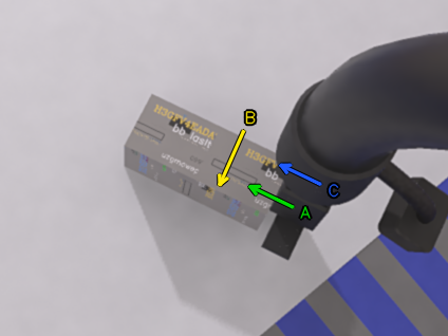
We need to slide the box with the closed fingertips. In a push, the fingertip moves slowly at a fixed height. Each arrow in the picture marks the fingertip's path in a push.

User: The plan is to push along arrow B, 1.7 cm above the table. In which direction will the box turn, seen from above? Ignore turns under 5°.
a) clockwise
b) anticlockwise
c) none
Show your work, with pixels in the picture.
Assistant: The push goes from (243, 131) to (219, 184).
In the picture, it goes mostly down.
The center of mass is at (205, 163). Projected to the push's height, it's at (204, 167).
The push's line passes right of the center of mass.
Pushing down, right of the center of mass, turns it clockwise.
Answer: a
